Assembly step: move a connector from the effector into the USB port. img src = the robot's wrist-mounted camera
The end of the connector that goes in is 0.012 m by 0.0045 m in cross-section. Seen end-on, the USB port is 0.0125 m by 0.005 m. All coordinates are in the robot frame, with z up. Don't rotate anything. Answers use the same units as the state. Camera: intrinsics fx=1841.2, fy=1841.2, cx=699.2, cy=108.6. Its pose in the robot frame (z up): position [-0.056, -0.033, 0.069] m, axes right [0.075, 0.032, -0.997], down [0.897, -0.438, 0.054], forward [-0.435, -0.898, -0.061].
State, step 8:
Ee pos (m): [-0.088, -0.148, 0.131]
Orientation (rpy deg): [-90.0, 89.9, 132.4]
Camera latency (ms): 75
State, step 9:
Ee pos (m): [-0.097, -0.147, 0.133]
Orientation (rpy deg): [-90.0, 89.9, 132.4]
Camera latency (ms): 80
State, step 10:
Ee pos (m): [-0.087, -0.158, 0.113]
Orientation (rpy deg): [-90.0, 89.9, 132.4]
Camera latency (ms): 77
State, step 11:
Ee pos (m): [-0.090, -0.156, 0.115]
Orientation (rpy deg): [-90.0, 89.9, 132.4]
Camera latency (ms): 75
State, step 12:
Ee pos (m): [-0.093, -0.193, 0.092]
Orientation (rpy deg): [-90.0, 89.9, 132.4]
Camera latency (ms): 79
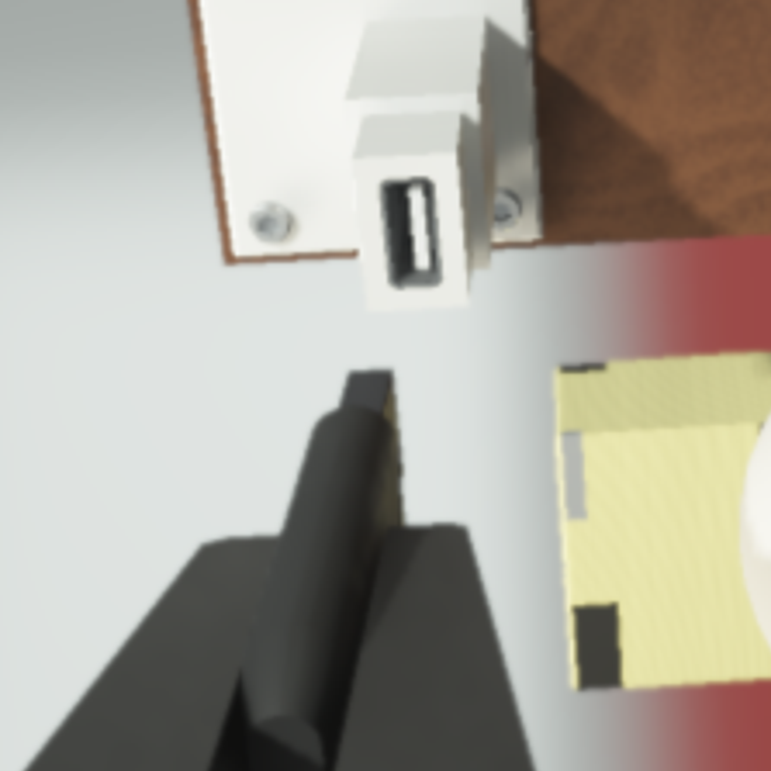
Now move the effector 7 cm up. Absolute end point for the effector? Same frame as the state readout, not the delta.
[-0.093, -0.193, 0.162]
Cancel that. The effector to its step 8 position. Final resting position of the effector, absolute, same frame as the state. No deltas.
[-0.088, -0.148, 0.131]
